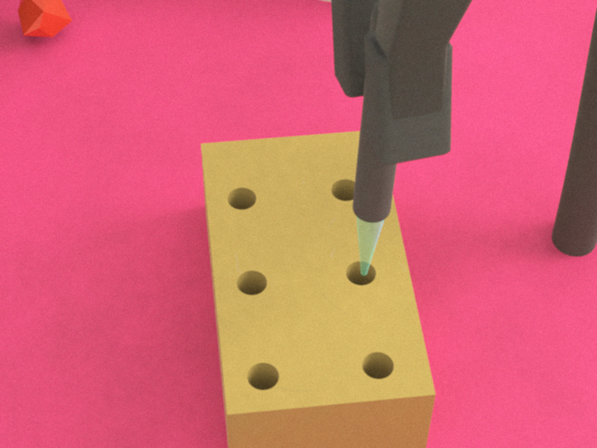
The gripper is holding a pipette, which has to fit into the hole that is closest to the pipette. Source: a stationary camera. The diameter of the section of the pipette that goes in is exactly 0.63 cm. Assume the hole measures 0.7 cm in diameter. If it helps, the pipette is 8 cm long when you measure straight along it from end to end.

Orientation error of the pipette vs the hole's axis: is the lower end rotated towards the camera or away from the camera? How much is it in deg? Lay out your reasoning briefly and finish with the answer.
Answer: If it were straight, the pipette would be seen about 37° from end-on
It's seen about 35° from end-on
Its rear end leans 37 - 35 = 2° towards the camera, so its lower end points away from the camera
Answer: away, 2°
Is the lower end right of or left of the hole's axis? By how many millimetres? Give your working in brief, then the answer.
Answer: Lower end at [363, 273], hole at [360, 273]
Gap along the axis ≈ 9.7 mm
Pushed straight in, it lands at [361, 298]
Its miss has a component of 2.8 px right
Scale that way ≈ 4.39 px/mm
Offset = 2.8 / 4.39 = 0.6 mm
Answer: right, 0.6 mm
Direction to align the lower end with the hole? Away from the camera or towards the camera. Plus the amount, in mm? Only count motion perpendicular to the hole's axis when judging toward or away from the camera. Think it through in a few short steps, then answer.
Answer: Lower end at [363, 273], hole at [360, 273]
Gap along the axis ≈ 9.7 mm
Pushed straight in, it lands at [361, 298]
Its miss has a component of 25.3 px towards the camera
Scale that way ≈ 3.54 px/mm
Offset = 25.3 / 3.54 = 7.1 mm
Answer: away, 7.1 mm
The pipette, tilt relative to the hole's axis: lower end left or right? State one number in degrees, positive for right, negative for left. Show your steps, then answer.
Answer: Lower end at [363, 273]
30 mm back along its center line: [373, 189]
If it were straight, that would be at [371, 184]
The difference has a component of 2.6 px right
At about 4.95 px/mm, that's 2.6 / 4.95 = 0.5 mm
Its rear end leans asin(0.5 / 30) = 1° that way, so its lower end points left
Answer: -1
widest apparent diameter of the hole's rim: 30 px
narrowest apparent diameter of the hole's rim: 24 px
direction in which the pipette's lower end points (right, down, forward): [-0.03, 0.59, 0.80]
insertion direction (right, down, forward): [-0.01, 0.63, 0.78]
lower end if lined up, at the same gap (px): [363, 247]
